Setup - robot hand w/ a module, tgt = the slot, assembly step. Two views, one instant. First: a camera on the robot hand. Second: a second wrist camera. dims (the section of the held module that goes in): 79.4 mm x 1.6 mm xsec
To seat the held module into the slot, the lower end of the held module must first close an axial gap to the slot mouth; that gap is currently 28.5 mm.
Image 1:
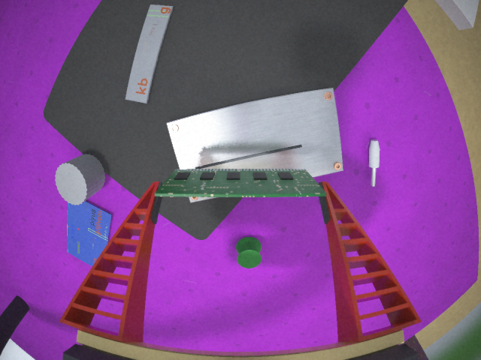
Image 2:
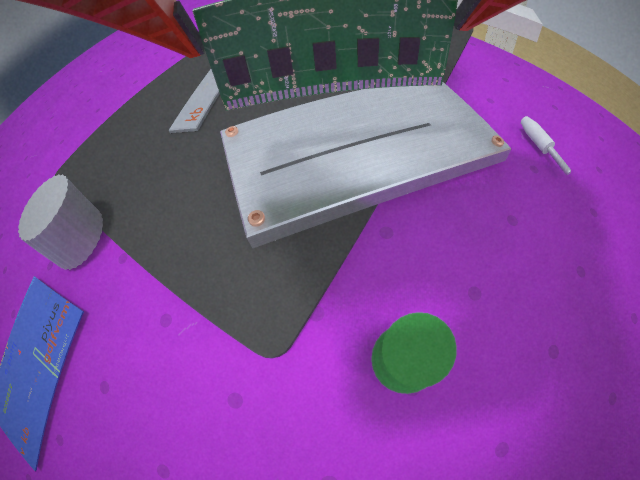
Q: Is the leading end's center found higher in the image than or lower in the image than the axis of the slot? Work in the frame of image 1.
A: lower
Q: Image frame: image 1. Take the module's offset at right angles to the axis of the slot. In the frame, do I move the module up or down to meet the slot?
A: up
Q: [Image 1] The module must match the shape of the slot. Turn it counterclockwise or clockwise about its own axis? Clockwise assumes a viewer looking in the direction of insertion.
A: counterclockwise
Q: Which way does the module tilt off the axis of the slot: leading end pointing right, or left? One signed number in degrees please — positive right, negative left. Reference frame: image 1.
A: 0.0
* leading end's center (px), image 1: [240, 169]
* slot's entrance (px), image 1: [248, 156]
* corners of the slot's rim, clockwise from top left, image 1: [196, 166], [299, 144], [300, 147], [197, 169]
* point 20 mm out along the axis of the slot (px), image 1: [249, 164]
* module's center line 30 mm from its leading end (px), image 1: [240, 188]
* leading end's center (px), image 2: [337, 90]
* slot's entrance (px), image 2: [352, 144]
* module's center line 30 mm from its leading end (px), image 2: [333, 11]
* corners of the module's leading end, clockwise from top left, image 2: [231, 107], [436, 83], [437, 85], [230, 110]
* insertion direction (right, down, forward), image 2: [0.07, 0.49, 0.87]
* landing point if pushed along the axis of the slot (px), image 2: [339, 148]
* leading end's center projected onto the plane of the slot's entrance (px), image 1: [240, 158]
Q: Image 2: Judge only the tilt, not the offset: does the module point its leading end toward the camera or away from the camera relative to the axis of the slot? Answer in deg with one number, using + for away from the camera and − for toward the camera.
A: 0.0
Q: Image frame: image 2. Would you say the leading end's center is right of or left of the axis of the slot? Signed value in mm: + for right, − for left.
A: -5.3
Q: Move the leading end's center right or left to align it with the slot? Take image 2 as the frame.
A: right
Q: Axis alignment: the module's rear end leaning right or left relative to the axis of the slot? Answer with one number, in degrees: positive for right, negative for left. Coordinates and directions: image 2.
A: 0.0
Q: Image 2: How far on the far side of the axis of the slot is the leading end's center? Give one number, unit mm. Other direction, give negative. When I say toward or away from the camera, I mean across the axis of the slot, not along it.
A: -2.2
